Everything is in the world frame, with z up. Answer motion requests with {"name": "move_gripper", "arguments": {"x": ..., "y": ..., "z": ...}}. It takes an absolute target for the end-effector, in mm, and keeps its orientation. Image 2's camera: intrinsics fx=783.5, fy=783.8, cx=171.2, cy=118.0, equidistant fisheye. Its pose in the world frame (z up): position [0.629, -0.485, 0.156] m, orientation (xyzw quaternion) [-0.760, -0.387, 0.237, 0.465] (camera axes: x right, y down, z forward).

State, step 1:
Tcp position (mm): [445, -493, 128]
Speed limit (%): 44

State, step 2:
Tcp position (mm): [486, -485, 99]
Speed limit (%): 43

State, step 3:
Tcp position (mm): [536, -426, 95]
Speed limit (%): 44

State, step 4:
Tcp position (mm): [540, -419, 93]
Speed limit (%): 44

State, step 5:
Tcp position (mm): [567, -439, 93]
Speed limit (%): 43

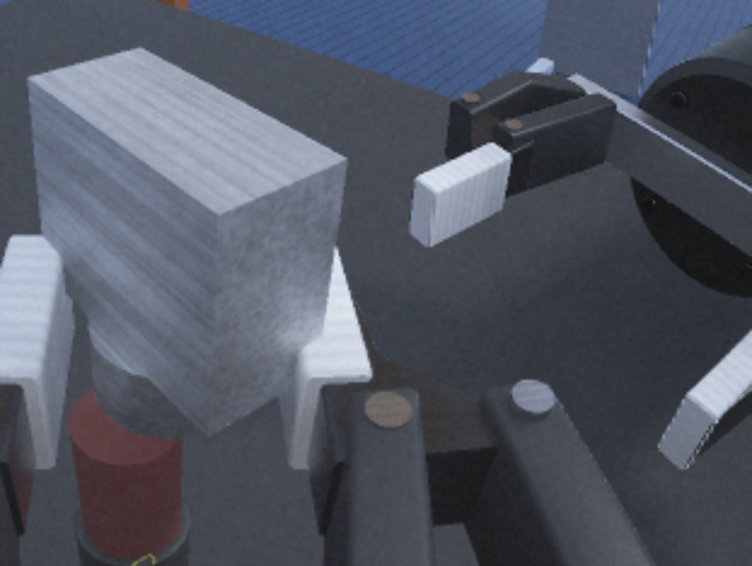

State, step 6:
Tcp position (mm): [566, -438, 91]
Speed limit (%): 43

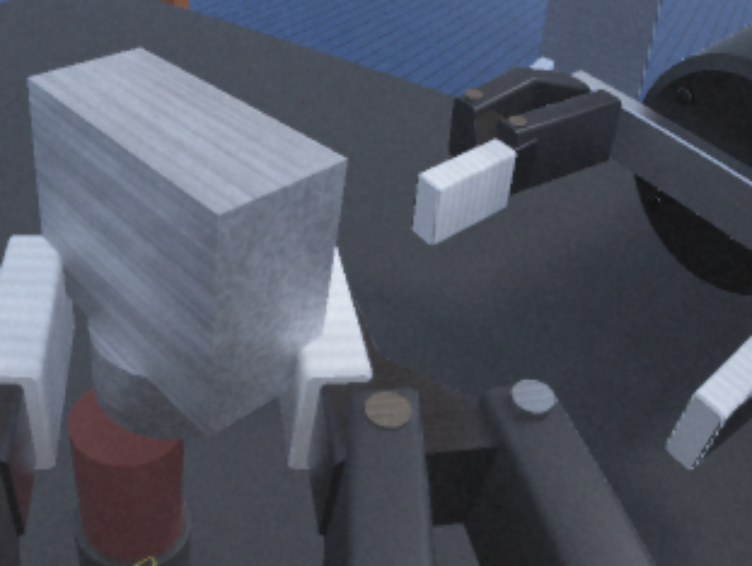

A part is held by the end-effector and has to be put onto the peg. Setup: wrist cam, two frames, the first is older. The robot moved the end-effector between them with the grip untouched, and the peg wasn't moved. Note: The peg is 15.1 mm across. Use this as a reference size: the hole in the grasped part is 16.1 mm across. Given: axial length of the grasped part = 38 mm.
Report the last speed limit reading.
43%
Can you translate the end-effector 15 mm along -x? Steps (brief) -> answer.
Now at [566, -438, 91]
Move by [-15, 0, 0]
x: 566 - 15 = 551
y: -438 + 0 = -438
z: 91 + 0 = 91
Final answer: {"name": "move_gripper", "arguments": {"x": 551, "y": -438, "z": 91}}
